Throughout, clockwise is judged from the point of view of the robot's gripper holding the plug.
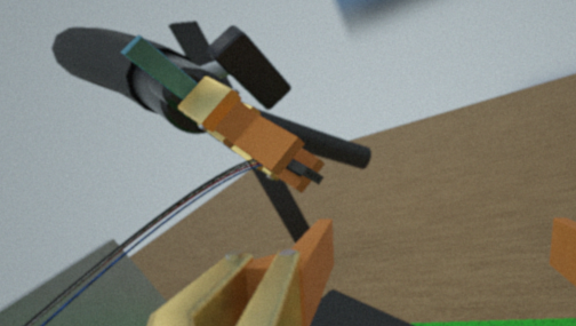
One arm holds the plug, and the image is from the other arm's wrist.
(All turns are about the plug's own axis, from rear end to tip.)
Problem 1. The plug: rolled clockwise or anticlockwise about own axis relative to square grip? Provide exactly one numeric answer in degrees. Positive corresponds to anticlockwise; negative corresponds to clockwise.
-8
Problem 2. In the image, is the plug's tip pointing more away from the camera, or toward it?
toward
